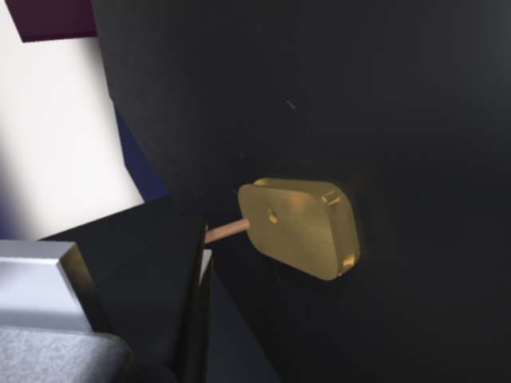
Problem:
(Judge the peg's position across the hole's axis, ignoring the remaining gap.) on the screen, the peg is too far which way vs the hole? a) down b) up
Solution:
b

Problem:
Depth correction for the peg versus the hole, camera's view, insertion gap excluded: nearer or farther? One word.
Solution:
nearer

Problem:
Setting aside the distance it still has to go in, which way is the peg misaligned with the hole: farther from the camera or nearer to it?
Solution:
Farther

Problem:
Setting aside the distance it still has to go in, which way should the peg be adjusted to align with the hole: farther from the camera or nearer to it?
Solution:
Nearer

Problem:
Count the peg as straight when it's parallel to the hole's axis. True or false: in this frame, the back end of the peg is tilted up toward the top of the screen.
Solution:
True

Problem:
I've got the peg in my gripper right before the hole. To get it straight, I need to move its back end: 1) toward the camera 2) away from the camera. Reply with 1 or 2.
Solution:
1

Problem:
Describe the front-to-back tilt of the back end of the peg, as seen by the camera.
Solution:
Leaning away from the camera

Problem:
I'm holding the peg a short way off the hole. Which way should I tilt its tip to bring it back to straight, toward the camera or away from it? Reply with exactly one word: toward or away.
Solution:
away
